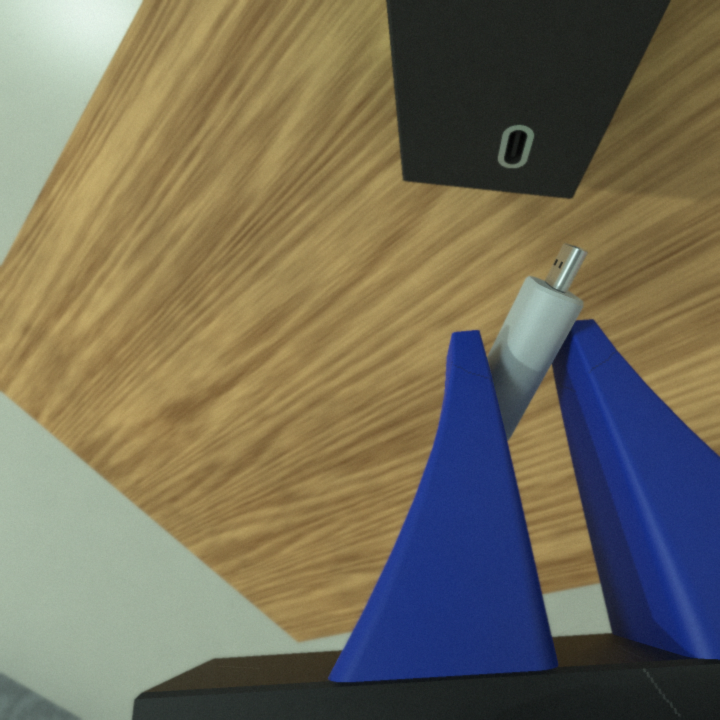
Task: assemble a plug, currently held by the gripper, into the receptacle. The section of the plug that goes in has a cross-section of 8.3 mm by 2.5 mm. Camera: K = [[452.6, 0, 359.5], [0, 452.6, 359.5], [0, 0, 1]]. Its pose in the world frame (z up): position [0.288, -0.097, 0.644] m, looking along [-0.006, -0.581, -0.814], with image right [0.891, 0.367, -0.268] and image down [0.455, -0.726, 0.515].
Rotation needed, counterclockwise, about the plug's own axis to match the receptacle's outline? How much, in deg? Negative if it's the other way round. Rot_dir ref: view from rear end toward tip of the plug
8

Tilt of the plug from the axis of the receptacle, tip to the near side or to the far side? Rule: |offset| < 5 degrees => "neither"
Near side

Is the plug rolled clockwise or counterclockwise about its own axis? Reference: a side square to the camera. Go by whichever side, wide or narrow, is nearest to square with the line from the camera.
Clockwise

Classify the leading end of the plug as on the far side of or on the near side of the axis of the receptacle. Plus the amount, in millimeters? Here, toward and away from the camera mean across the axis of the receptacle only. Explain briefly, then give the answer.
Tip at (576,246), receptacle at (515,147)
Gap along the axis ≈ 21.7 mm
Pushed straight in, it lands at (591,132)
Its miss has a component of 15.2 px to the near side
Scale that way ≈ 4.17 px/mm
Offset = 15.2 / 4.17 = 3.6 mm
Answer: Near side, 3.6 mm

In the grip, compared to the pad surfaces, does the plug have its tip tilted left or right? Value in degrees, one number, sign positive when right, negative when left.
25

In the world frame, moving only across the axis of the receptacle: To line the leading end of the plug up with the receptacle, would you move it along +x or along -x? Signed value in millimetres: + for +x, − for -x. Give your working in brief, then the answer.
Move right ≈ -12.2 mm, along [0.90, 0.42, 0.09]
Move to the far side ≈ 3.6 mm, along [0.37, -0.64, -0.68]
x: -12.2 × 0.9 + 3.6 × 0.37 = -9.6 mm
Answer: -9.6

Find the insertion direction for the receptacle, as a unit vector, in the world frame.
[-0.23, 0.64, -0.73]

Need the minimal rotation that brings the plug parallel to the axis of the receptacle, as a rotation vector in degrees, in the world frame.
[-34, -1, 9]

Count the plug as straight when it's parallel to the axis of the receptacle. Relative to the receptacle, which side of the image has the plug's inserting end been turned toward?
Right
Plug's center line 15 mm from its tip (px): (531,331)
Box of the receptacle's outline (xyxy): [503, 129, 527, 164]
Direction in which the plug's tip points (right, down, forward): [0.33, -0.87, -0.36]
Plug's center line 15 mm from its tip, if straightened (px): (563,335)
